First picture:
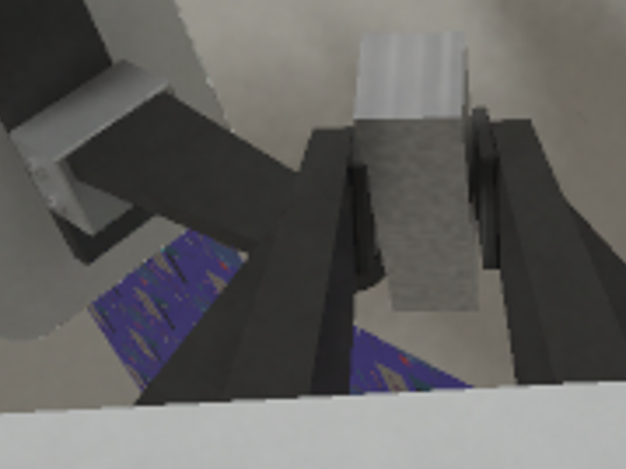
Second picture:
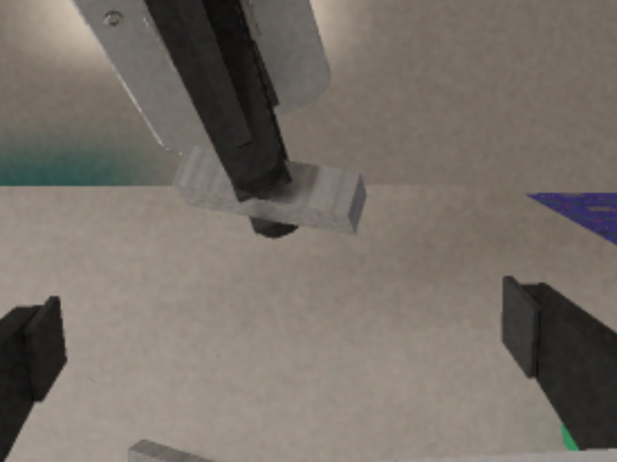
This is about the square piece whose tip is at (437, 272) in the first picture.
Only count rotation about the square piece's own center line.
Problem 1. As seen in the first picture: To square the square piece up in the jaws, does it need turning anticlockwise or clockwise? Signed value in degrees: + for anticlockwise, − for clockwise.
5
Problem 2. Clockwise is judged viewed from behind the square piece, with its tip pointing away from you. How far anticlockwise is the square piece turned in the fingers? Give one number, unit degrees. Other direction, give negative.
-5
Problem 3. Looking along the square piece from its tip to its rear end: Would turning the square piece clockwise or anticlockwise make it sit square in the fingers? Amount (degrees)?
clockwise, 5°
